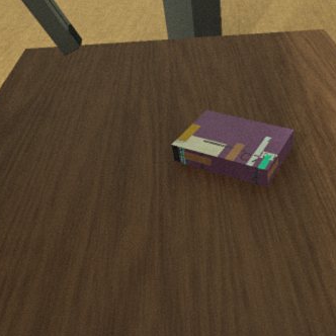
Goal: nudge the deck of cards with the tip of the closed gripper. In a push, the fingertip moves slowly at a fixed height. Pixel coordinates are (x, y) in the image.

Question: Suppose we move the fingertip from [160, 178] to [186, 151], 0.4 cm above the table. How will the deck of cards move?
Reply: It slides, and turns clockwise by about 20° (seen from above).
